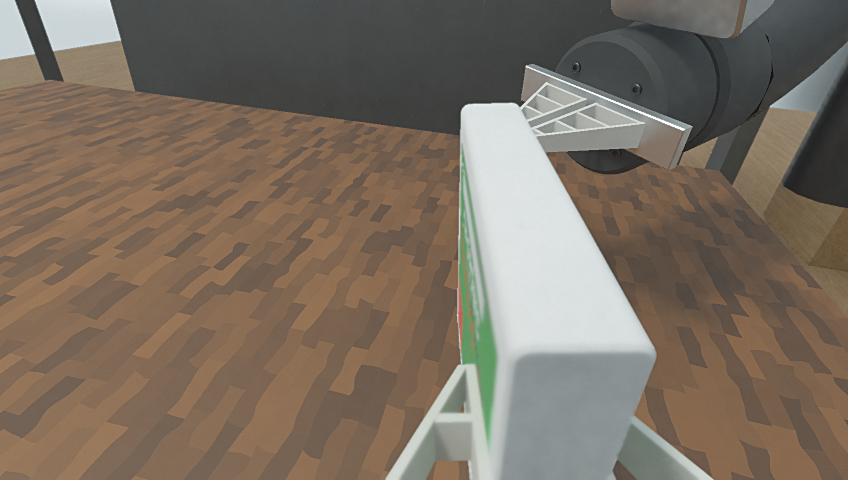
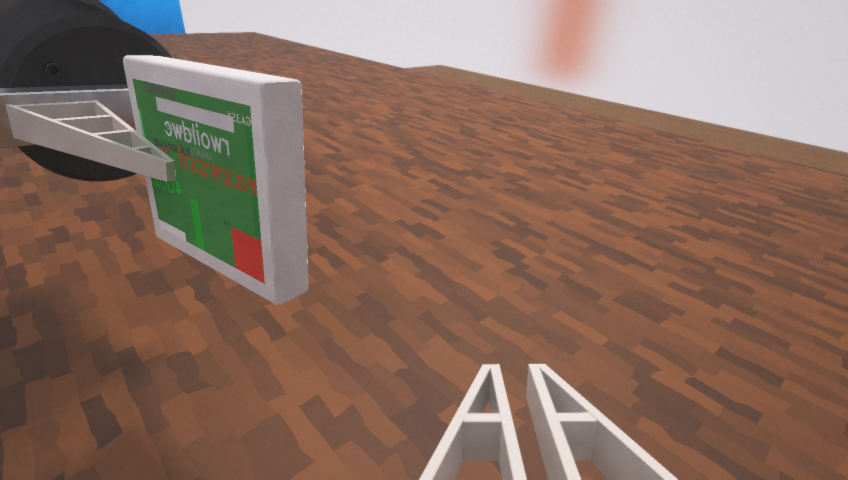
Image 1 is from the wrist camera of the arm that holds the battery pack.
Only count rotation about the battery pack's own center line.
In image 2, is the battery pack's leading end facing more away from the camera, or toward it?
Toward
